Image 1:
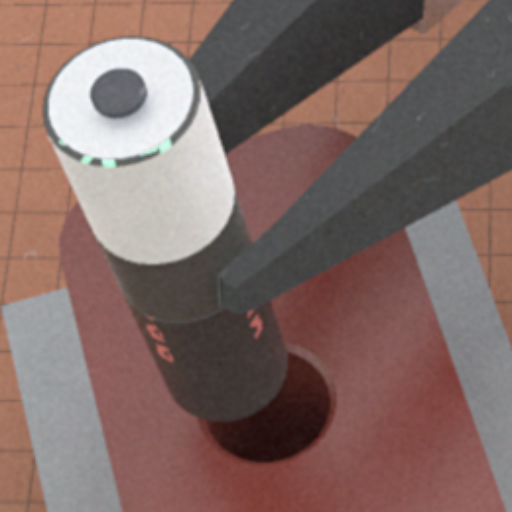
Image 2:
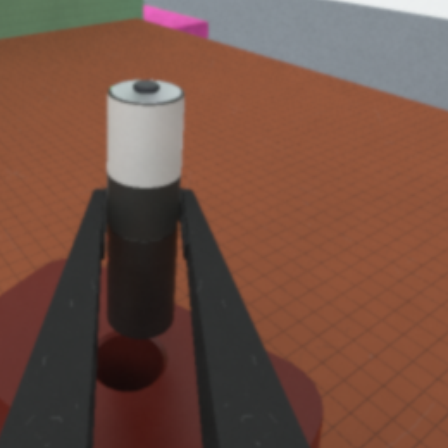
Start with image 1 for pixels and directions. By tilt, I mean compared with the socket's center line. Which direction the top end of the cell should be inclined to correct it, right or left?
It should be inclined to the right.
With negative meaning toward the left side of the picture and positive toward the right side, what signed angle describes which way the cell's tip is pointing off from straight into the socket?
+2°
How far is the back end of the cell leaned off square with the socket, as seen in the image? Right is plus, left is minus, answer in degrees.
-2°
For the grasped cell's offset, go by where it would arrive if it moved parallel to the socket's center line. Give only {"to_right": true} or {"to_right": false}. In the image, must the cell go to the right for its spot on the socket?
{"to_right": true}
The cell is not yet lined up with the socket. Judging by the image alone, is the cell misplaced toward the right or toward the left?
Toward the left
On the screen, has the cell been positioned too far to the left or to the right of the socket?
It has been positioned too far to the left.
